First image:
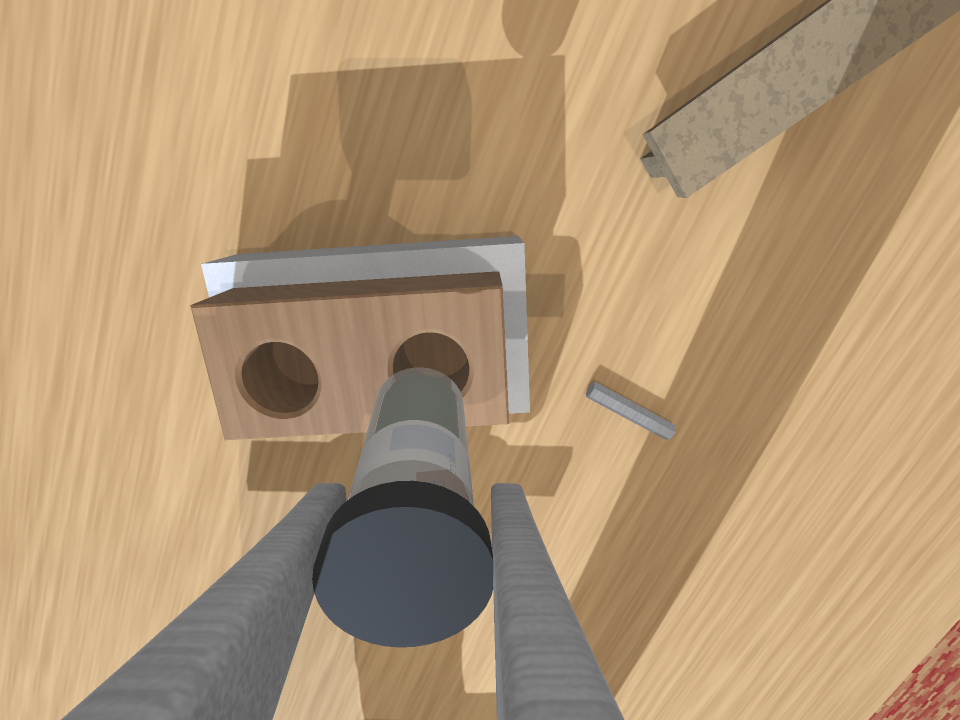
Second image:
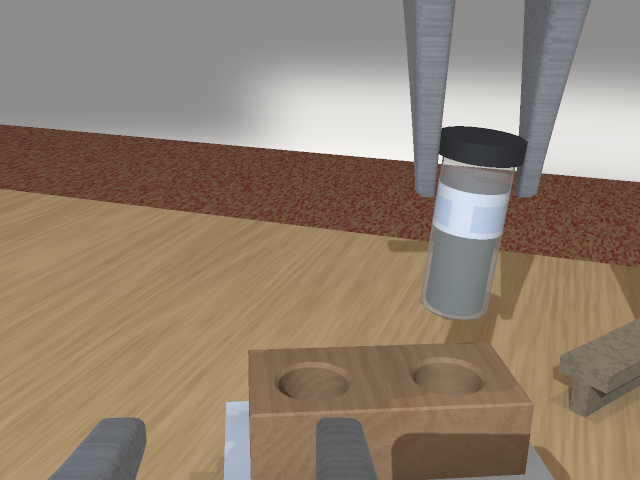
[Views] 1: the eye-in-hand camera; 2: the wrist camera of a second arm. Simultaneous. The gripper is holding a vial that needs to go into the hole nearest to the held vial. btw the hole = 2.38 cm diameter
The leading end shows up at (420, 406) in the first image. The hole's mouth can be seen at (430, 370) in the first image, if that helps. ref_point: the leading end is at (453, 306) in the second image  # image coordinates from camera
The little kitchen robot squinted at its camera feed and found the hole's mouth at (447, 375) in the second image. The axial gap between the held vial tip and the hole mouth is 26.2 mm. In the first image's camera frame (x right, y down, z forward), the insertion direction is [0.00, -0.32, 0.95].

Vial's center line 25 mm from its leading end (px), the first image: (415, 459)
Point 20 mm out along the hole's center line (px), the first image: (423, 396)
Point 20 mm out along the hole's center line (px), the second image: (452, 323)
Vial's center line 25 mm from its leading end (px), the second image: (465, 237)
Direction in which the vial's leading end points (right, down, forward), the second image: [-0.09, 0.93, 0.36]
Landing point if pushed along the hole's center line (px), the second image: (447, 375)
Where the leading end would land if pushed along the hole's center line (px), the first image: (429, 370)
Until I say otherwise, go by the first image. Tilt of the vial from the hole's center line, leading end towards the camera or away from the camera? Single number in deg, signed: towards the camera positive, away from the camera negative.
1
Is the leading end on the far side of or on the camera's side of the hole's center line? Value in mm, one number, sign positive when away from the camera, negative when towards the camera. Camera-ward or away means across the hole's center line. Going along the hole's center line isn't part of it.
0.1
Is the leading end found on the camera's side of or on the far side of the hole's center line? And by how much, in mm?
0.1 mm to the far side
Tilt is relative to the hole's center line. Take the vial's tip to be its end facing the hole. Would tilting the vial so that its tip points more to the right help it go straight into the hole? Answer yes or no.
yes
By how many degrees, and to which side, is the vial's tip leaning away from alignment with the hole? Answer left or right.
5 degrees, left
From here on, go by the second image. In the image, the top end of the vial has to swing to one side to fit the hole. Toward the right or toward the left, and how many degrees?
Toward the left, 5°
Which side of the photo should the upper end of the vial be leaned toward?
The left.
